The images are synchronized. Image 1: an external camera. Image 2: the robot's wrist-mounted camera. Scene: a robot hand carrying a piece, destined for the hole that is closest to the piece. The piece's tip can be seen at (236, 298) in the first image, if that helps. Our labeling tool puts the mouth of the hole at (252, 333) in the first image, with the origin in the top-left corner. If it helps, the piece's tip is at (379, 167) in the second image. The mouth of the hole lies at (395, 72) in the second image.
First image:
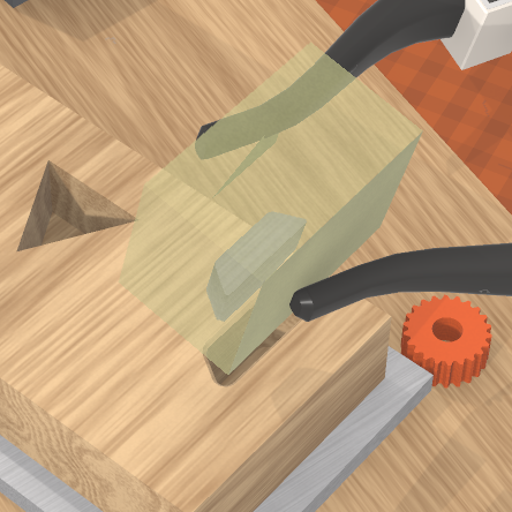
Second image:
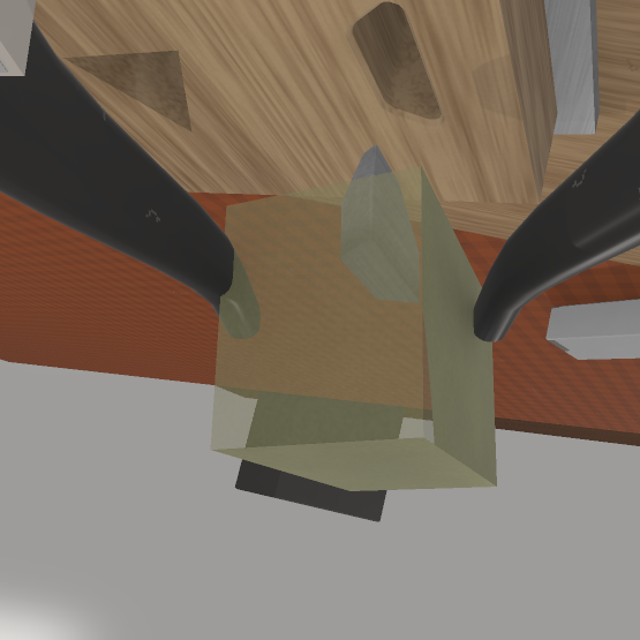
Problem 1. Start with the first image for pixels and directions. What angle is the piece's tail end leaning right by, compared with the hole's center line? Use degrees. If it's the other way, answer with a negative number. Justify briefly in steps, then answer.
Leading end at (236, 298)
50 mm back along its center line: (276, 189)
If it were straight, that would be at (239, 160)
The difference has a component of 37.1 px right
At about 4.39 px/mm, that's 37.1 / 4.39 = 8.5 mm
Its tail end leans asin(8.5 / 50) = 10° that way, so its leading end points left
Final answer: 10

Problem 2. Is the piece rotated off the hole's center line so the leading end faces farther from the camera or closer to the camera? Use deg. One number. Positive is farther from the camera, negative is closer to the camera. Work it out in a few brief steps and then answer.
Leading end at (236, 298)
50 mm back along its center line: (276, 189)
If it were straight, that would be at (239, 160)
The difference has a component of 23.6 px closer to the camera
At about 3.22 px/mm, that's 23.6 / 3.22 = 7.3 mm
Its tail end leans asin(7.3 / 50) = 8° that way, so its leading end points farther from the camera
Final answer: 8

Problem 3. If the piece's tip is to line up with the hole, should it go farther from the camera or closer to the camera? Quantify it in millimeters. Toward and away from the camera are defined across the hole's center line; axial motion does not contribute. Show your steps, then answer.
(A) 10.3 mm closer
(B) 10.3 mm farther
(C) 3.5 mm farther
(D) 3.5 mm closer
The first image: leading end at (236, 298), hole at (252, 333)
The second image: leading end at (379, 167), hole at (395, 72)
Let g be the gap along the axis, d the offset away from the first image's camera, and s the offset to the right in the first image
s ≈ -4.1 mm
In the first image it looks 8.4 mm out along the axis: 0.62 g + 0.79 d + 0.01 s = 8.4
In the second image it looks 17.6 mm out along the axis: 0.81 g - 0.24 d - 0.53 s = 17.6
Solving: g = 18.0 mm, d = -3.5 mm
Final answer: C

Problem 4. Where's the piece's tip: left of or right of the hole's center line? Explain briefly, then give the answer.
Leading end at (236, 298), hole at (252, 333)
Gap along the axis ≈ 18.0 mm
Pushed straight in, it lands at (235, 343)
Its miss has a component of 16.2 px left
Scale that way ≈ 3.94 px/mm
Offset = 16.2 / 3.94 = 4.1 mm
Final answer: left

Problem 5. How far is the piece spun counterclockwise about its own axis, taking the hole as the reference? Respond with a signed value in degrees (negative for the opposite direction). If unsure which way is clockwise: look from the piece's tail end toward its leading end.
1

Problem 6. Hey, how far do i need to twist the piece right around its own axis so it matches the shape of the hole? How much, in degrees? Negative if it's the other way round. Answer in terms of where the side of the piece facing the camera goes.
-1
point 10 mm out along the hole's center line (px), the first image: (252, 308)
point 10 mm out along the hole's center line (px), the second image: (384, 116)
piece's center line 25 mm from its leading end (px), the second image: (378, 279)
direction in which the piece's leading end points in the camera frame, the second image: [0.01, -0.97, 0.23]
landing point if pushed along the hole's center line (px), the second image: (398, 89)

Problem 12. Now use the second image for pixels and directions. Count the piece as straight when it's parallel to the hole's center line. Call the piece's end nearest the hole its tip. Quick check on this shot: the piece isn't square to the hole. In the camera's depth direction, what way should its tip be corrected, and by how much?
Toward the camera, 5°

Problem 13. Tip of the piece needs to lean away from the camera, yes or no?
No
